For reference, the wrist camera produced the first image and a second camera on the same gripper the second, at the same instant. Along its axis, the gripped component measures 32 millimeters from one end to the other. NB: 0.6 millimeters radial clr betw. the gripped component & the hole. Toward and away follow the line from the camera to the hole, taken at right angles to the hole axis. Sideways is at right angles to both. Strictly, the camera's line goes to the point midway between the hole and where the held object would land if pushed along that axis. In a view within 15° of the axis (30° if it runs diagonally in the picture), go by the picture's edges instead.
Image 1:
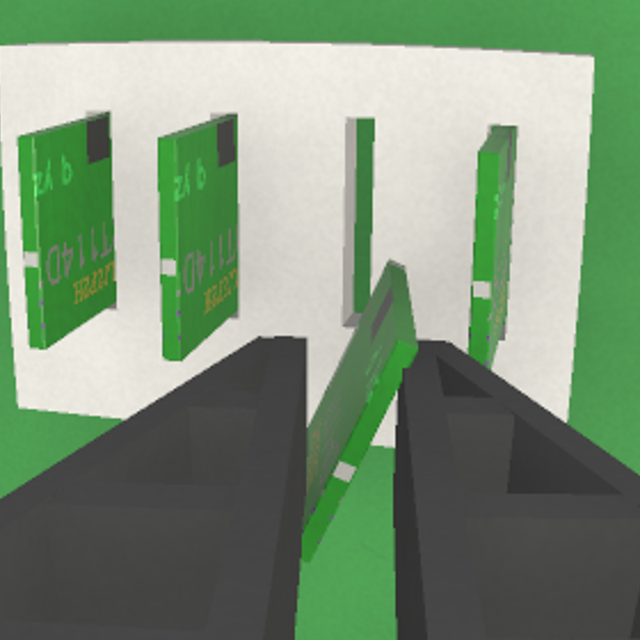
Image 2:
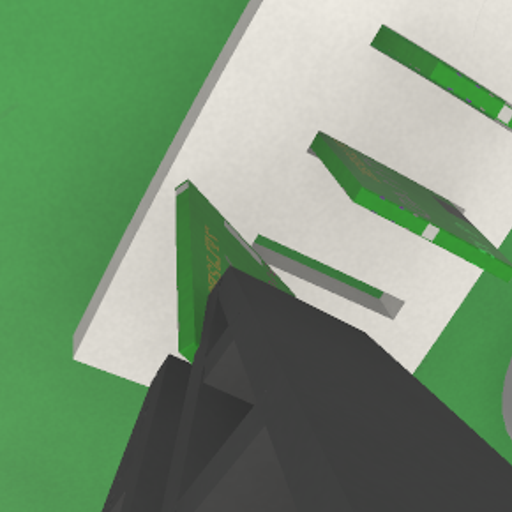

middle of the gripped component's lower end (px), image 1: [354, 350]
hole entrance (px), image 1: [358, 225]
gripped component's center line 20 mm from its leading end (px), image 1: [352, 410]
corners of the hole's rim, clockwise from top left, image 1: [345, 117], [374, 118], [369, 329], [341, 327]
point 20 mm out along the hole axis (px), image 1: [318, 263]
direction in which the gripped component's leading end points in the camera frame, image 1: [0.04, -0.34, 0.94]
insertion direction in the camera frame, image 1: [0.23, -0.33, 0.92]
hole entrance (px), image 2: [329, 278]
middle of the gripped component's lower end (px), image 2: [238, 243]
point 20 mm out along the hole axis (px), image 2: [370, 351]
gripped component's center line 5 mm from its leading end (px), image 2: [240, 264]
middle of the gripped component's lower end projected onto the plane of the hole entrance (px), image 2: [236, 238]
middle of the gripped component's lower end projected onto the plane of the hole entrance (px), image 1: [356, 347]
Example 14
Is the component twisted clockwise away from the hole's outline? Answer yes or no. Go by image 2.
Yes
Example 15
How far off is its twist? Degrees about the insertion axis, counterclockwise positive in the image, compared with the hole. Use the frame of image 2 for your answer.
-23
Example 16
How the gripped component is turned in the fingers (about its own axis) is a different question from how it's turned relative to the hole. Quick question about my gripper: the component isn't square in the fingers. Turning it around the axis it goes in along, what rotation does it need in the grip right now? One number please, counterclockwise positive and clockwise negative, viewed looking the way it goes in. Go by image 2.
23°
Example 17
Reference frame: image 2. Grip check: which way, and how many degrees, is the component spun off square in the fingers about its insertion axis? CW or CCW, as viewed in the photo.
CW 23°
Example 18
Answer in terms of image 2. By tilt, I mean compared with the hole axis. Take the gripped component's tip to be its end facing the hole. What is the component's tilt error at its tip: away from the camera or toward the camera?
The tip is off by 7° toward the camera.
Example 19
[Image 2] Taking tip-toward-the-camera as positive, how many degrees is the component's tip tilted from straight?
7 degrees
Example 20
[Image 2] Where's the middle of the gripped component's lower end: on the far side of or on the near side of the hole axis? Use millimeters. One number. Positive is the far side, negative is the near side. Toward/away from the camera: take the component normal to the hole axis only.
-12.0
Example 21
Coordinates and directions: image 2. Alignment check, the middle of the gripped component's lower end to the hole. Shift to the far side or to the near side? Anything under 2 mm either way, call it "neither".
far side
